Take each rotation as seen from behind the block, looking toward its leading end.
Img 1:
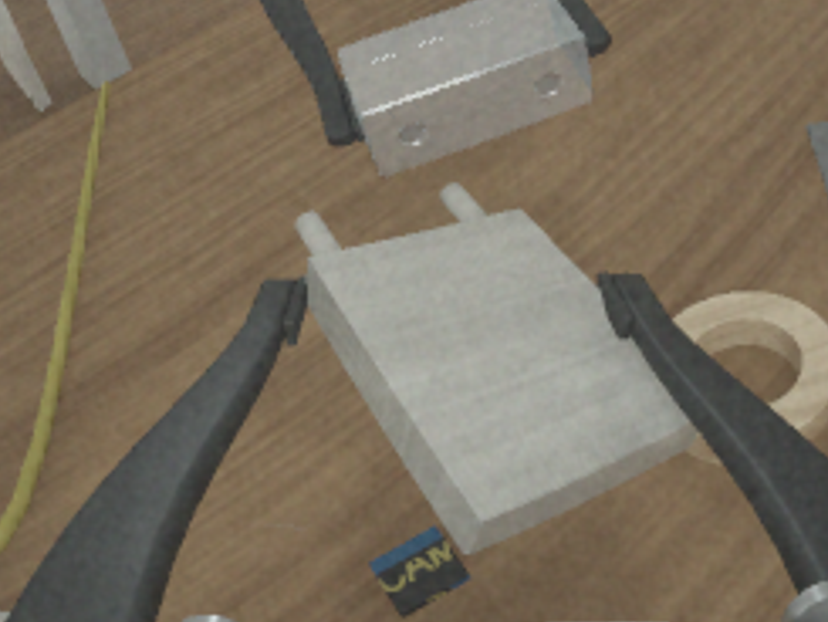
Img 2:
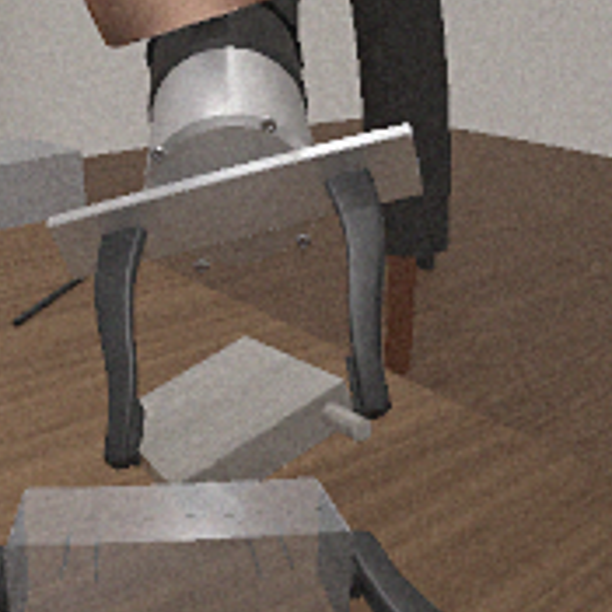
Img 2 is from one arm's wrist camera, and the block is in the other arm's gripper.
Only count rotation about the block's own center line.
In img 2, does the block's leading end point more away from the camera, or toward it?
toward
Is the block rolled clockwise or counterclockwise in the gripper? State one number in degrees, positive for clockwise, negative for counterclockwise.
10
